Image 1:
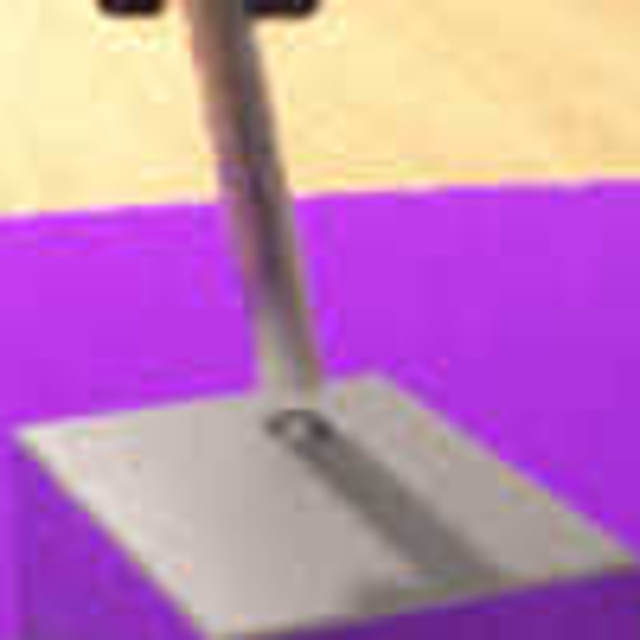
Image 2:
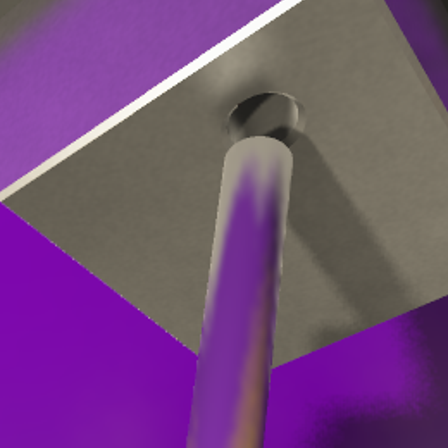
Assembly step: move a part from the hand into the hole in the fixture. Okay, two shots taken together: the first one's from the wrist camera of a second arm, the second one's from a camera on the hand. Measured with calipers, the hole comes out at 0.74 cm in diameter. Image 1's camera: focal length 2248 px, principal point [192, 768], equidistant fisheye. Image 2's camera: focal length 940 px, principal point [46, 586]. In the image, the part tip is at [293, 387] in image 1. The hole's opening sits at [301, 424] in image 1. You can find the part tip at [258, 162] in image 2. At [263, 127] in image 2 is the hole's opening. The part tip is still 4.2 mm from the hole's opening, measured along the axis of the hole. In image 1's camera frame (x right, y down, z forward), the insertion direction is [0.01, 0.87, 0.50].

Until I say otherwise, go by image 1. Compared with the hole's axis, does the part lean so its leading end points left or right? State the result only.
Right
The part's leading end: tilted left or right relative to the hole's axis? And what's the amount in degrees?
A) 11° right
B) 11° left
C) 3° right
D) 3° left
A
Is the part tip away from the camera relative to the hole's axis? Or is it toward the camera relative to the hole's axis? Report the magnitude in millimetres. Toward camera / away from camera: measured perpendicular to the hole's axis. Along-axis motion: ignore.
0.3 mm toward
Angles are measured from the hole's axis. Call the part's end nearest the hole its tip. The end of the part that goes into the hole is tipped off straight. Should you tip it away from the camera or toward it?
away
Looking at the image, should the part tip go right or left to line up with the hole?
Right
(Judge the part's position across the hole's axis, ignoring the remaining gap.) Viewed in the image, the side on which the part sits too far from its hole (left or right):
Left
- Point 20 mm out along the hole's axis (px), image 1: [304, 242]
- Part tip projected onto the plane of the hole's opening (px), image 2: [254, 131]
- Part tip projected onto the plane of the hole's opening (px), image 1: [292, 424]
